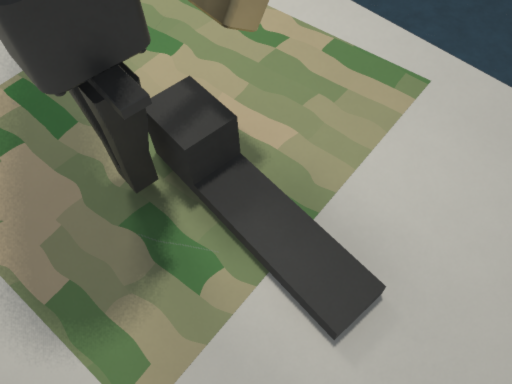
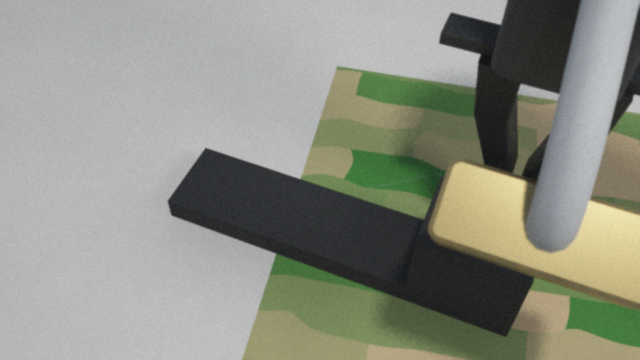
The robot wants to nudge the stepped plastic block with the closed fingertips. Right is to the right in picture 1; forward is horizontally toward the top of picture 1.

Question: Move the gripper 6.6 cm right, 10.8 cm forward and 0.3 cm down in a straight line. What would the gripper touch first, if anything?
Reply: The stepped plastic block
